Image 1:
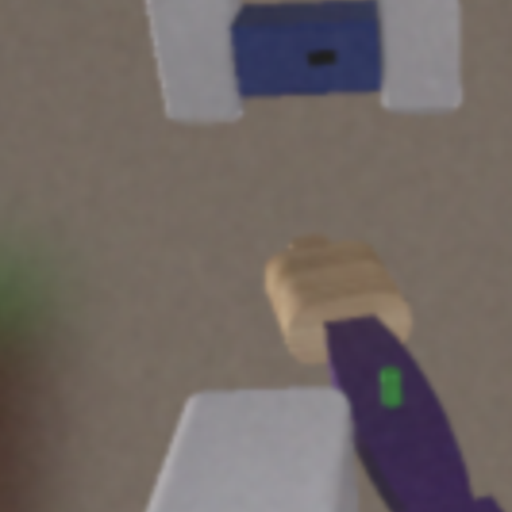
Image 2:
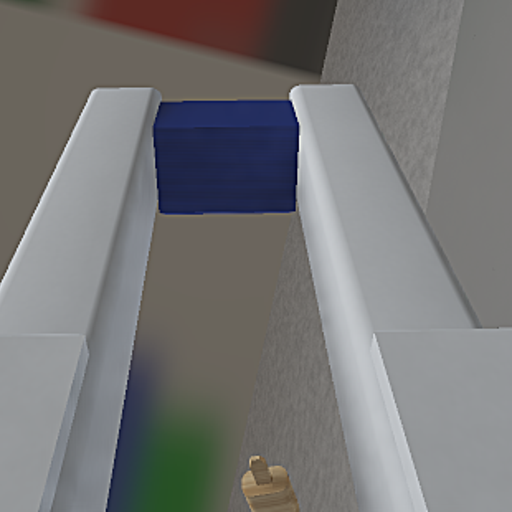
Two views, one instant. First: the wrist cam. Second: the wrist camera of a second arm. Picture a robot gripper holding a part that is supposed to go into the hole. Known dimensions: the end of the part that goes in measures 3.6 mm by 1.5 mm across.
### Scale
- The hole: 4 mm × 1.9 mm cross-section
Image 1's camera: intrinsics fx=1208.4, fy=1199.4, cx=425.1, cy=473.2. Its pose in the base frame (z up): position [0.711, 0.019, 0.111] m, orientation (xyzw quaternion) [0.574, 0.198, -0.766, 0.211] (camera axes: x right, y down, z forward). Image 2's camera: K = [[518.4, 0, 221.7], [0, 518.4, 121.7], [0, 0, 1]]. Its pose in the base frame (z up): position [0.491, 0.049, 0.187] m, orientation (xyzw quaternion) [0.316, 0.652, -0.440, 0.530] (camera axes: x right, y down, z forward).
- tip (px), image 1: (305, 238)
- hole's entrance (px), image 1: (321, 58)
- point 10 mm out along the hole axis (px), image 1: (316, 76)
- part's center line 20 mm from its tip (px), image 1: (347, 323)
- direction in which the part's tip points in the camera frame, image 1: [-0.26, -0.53, 0.81]
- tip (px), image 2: (255, 457)
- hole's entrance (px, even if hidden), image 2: (241, 201)
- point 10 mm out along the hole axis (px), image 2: (241, 249)
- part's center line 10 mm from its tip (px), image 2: (266, 484)
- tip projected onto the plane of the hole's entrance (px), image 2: (259, 198)
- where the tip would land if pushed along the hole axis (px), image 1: (342, 62)
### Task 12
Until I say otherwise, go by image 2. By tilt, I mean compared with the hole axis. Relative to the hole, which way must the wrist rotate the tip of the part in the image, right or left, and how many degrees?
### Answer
Right, 14.9 degrees
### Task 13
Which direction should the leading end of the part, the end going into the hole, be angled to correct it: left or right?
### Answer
right
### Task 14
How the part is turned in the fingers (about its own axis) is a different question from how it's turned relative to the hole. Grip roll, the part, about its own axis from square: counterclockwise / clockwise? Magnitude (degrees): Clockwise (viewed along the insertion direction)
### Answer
Hard to tell from this view: somewhere between 23.0° clockwise and 9.0° counterclockwise. I'd look again from closer, or from another side.
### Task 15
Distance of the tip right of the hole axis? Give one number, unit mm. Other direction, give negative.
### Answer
3
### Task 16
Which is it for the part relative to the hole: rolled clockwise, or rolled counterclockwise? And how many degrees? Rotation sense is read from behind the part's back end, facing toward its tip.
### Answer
Unclear from this view: somewhere between 12.0° clockwise and 21.0° counterclockwise. A closer look or another angle would help.
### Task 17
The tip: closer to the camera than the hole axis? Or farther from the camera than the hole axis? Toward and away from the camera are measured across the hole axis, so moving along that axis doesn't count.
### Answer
farther
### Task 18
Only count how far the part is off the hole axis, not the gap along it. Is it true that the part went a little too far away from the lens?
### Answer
Yes
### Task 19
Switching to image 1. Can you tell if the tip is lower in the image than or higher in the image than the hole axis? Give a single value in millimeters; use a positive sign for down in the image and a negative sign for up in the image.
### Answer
1
